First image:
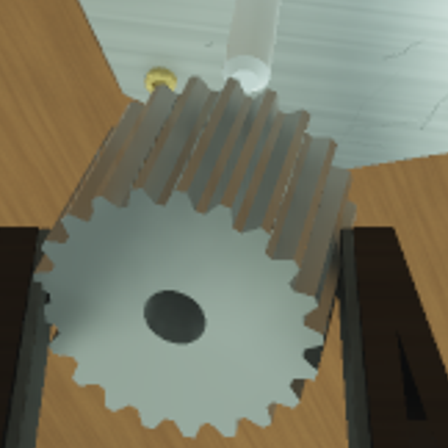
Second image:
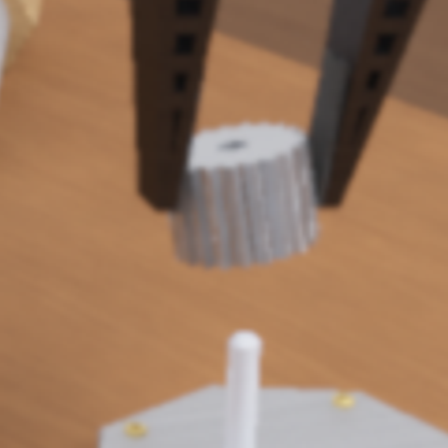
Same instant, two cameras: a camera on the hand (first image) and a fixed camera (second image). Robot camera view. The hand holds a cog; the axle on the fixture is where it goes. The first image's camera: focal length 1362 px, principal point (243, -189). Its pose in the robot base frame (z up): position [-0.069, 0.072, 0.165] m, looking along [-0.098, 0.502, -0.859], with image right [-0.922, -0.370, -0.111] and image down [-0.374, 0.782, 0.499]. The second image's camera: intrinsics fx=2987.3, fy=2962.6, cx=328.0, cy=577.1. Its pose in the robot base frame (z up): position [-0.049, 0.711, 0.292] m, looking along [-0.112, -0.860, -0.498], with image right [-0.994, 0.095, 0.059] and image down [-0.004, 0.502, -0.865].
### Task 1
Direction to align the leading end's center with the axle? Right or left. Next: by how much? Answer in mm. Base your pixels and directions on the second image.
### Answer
Right, 0.4 mm
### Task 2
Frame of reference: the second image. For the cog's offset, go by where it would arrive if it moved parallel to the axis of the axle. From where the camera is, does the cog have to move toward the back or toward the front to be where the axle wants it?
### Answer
front
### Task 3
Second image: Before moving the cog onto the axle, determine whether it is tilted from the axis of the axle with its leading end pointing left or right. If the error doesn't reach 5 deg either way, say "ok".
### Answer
Right
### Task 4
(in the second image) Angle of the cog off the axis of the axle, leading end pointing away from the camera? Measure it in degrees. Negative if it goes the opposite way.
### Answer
-6
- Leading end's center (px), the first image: (226, 191)
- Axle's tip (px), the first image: (245, 80)
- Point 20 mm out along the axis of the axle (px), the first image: (224, 204)
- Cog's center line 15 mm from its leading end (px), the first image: (189, 281)
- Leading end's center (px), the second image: (247, 245)
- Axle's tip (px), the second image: (244, 335)
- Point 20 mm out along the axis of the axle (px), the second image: (249, 243)
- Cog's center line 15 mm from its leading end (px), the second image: (236, 171)
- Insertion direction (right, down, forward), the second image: [-0.06, 0.87, 0.50]
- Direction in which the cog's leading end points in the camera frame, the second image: [0.13, 0.90, 0.41]
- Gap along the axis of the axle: 19.1 mm
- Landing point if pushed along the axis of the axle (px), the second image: (242, 333)
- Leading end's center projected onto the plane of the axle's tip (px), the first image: (245, 74)
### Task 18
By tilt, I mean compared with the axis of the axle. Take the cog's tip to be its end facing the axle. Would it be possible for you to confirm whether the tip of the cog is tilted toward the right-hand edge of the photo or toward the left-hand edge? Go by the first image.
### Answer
It is tilted toward the right-hand edge.
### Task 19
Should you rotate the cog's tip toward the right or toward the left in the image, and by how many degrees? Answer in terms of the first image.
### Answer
Toward the left, 8°
